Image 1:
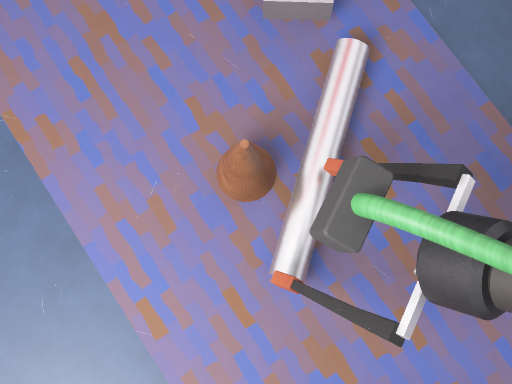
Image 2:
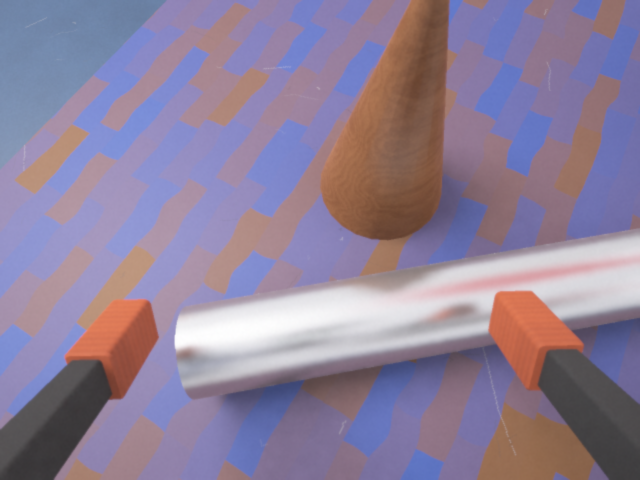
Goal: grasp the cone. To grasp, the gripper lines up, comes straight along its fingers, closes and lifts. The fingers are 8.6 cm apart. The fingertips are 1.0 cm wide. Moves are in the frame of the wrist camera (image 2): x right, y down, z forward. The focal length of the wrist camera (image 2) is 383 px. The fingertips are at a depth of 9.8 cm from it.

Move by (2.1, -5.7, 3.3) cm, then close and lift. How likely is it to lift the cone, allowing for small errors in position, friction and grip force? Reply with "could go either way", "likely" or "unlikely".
likely
